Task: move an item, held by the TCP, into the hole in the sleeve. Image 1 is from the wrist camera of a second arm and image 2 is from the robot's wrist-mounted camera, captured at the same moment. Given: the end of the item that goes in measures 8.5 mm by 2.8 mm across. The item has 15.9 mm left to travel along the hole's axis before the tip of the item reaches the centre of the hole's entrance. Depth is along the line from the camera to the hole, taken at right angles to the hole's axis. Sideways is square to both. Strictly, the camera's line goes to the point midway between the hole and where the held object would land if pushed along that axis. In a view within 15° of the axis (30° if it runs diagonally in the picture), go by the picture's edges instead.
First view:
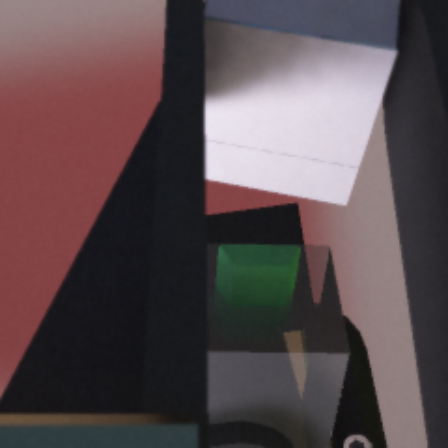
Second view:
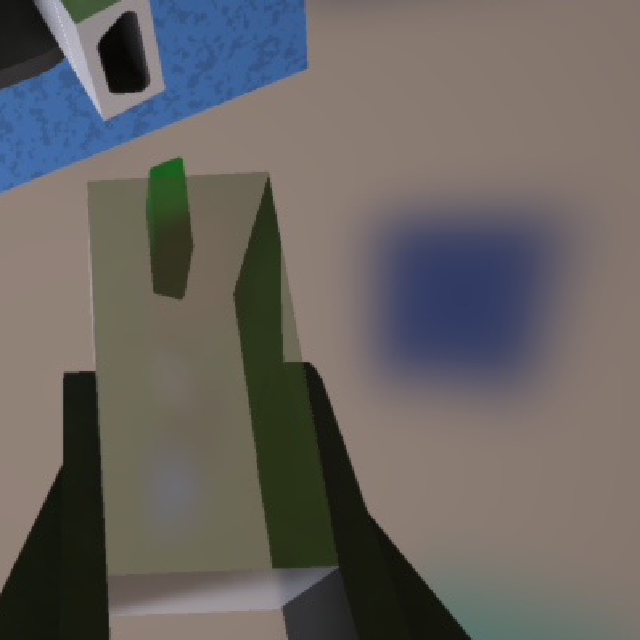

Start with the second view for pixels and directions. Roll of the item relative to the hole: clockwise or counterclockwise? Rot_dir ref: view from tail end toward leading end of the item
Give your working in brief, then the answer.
Across its leading end, its midline runs from (146, 189) to (178, 187)
Matched to the hole, that would run from (147, 191) to (178, 185)
So it's rolled about 12° clockwise
Answer: Clockwise
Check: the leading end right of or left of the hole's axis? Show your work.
Leading end at (162, 188), hole at (123, 59)
Gap along the axis ≈ 15.9 mm
Pushed straight in, it lands at (94, 75)
Its miss has a component of 33.4 px left
Scale that way ≈ 10.5 px/mm
Offset = 33.4 / 10.5 = 3.2 mm
Answer: Left
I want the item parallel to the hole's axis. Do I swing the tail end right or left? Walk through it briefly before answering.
Leading end at (162, 188)
30 mm back along its center line: (196, 515)
If it were straight, that would be at (339, 479)
The difference has a component of 137.8 px left
At about 13.84 px/mm, that's 137.8 / 13.84 = 10.0 mm
Its tail end leans asin(10.0 / 30) = 19° that way, so its leading end points right
Answer: Right
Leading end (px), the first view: (260, 255)
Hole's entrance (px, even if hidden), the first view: (278, 154)
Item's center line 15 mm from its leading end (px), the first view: (249, 347)
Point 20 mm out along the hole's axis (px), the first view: (264, 240)
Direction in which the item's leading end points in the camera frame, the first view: [0.04, -0.84, -0.54]
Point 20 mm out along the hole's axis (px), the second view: (216, 203)
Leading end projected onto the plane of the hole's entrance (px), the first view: (271, 187)
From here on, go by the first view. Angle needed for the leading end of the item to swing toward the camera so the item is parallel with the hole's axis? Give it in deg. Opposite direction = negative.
20
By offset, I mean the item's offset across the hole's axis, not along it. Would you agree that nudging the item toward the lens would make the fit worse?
Yes
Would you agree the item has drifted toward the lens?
Yes
